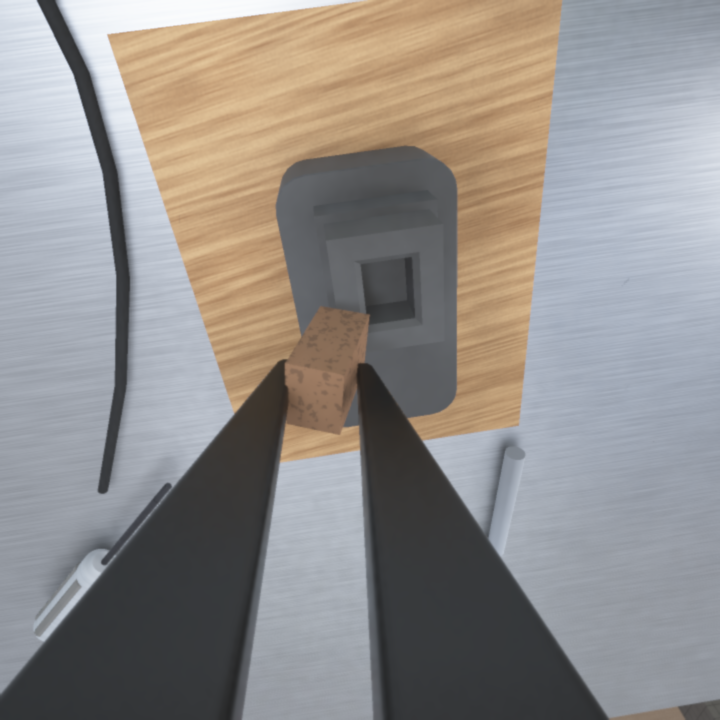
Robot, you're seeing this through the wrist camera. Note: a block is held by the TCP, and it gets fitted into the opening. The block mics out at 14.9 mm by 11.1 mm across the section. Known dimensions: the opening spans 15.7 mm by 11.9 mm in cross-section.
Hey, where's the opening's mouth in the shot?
(389, 294)

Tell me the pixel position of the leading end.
(342, 338)

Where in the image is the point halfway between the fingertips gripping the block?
(325, 368)

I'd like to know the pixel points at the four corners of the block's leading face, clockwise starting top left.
(320, 305), (369, 314), (363, 369), (318, 360)

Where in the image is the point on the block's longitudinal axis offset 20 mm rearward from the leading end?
(317, 392)

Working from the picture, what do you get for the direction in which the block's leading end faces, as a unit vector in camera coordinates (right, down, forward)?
[0.21, -0.55, 0.81]

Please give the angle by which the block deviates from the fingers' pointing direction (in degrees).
15°

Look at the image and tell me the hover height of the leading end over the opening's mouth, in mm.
5.9 mm

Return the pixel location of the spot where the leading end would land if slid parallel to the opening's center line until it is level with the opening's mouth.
(341, 326)

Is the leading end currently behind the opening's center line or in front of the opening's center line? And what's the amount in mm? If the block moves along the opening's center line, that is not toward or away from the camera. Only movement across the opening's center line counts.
behind, 5.0 mm

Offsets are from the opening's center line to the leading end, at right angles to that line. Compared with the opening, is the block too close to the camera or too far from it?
Too far

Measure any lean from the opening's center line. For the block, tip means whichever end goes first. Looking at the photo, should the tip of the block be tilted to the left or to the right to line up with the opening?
To the left.

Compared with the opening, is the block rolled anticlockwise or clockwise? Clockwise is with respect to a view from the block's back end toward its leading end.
clockwise

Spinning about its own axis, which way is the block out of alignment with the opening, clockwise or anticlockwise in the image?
It's out clockwise.
